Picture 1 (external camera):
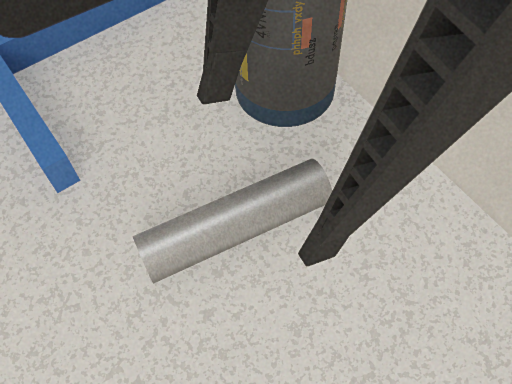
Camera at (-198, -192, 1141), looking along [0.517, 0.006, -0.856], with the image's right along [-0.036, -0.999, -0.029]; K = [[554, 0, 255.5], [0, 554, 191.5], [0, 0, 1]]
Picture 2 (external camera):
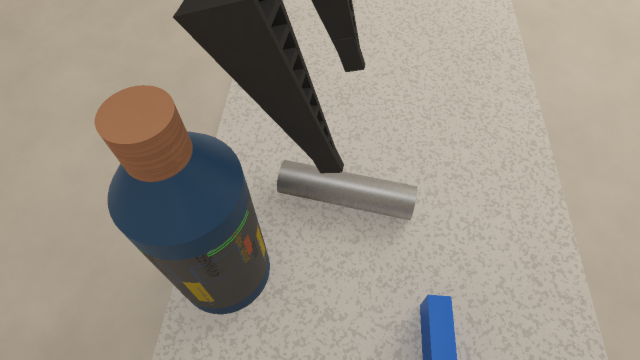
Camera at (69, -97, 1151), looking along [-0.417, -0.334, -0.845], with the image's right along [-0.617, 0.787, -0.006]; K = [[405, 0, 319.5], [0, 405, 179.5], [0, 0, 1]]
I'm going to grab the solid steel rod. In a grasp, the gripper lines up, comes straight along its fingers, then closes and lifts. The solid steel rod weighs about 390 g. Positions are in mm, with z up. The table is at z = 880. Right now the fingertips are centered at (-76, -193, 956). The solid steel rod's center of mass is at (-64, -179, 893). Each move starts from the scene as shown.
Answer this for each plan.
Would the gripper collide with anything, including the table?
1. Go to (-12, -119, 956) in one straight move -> No
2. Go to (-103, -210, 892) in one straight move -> Yes
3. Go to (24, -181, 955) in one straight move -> Yes
